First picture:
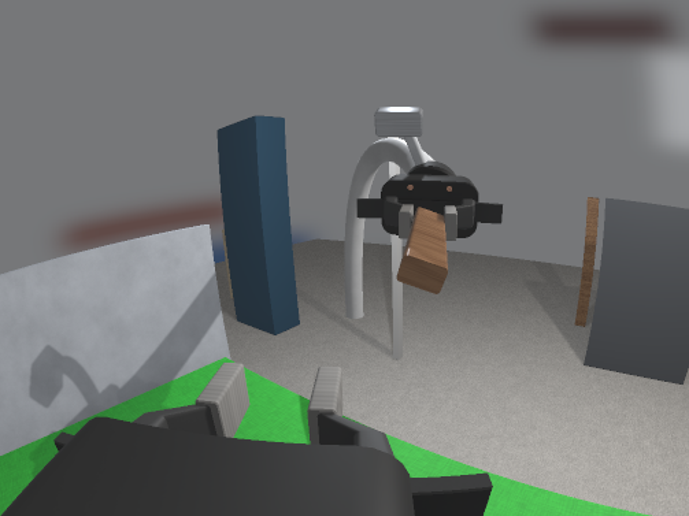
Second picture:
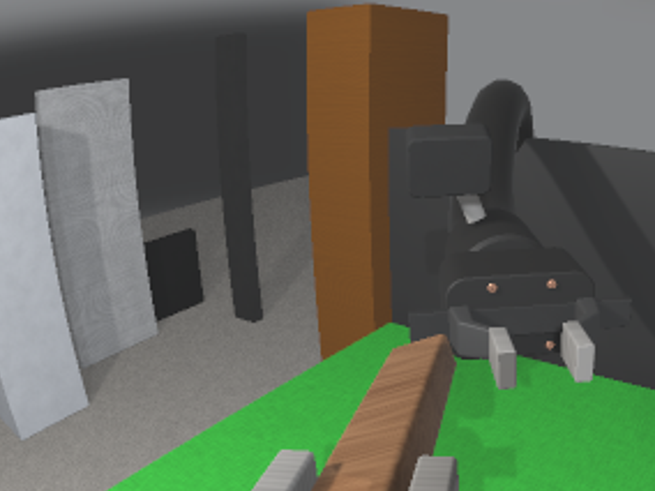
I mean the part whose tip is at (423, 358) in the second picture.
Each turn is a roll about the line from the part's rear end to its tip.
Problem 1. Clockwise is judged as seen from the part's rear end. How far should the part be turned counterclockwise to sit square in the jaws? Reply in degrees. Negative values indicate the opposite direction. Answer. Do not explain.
-17
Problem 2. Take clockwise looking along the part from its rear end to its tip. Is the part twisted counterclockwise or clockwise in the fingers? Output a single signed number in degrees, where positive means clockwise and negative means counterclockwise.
-17
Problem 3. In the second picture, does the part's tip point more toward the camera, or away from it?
Away
